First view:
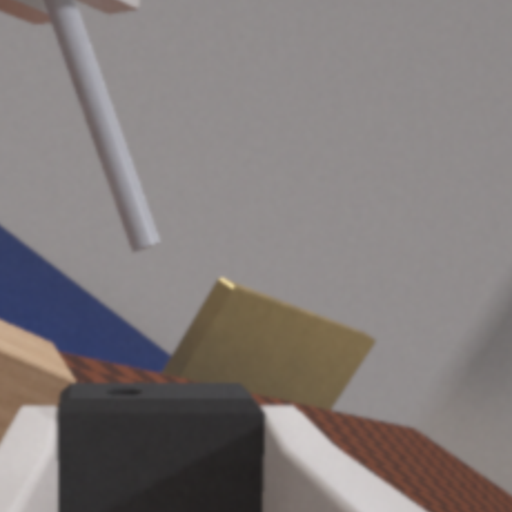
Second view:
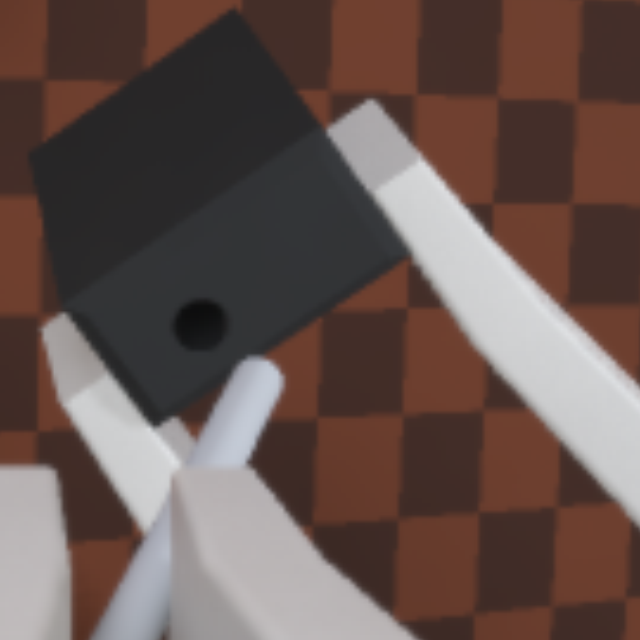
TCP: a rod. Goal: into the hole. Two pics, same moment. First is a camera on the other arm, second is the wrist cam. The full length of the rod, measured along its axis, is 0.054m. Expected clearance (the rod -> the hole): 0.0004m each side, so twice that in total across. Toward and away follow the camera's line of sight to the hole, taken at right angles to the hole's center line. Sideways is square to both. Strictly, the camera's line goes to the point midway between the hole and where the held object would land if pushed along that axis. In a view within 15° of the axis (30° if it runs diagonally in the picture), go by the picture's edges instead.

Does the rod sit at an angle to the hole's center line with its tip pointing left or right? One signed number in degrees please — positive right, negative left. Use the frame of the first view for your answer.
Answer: 20
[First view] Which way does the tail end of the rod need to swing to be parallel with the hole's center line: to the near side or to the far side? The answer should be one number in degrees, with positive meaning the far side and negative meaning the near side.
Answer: -7
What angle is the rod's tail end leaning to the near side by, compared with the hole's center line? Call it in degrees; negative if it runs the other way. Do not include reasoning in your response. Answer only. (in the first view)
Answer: -7
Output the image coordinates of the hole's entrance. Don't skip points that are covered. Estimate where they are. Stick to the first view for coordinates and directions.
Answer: [123, 391]
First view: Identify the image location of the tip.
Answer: [146, 247]
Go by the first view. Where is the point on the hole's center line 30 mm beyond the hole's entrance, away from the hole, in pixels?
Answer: [125, 190]
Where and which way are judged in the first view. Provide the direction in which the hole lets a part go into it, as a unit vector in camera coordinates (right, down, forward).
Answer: [0.00, 0.98, 0.18]
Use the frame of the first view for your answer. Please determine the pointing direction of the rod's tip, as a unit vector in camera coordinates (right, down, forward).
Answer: [0.34, 0.94, 0.04]
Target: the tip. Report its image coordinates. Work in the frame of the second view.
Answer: [257, 380]
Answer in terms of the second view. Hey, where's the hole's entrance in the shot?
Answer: [200, 327]
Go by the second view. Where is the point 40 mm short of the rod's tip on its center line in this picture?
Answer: [140, 610]
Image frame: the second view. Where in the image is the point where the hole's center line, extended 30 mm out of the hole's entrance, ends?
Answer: [245, 443]
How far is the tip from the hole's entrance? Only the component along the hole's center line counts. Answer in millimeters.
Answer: 21.7 mm
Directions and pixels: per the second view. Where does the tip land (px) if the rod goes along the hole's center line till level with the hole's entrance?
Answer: [224, 302]
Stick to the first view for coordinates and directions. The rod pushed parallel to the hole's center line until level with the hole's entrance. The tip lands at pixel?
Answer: [145, 390]
